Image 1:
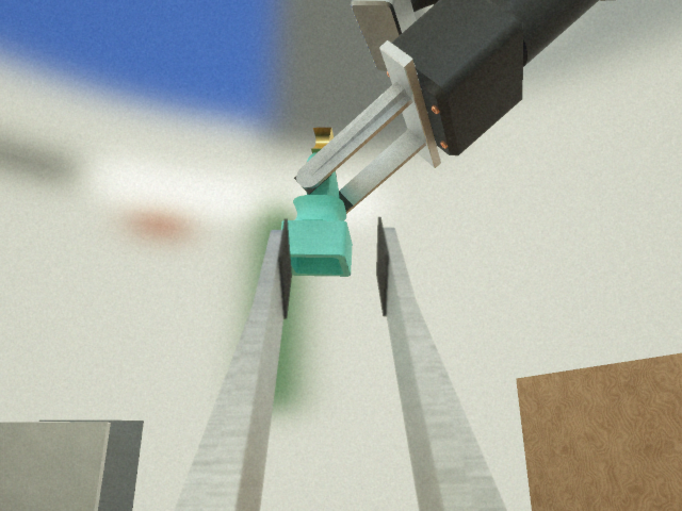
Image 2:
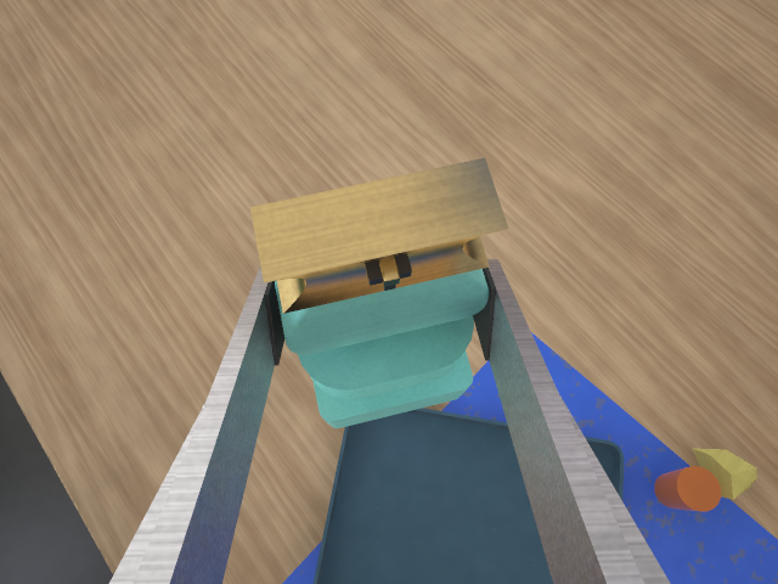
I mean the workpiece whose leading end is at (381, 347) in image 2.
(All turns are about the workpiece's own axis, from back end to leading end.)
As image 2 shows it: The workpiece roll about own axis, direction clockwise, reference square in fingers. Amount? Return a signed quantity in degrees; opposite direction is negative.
-12
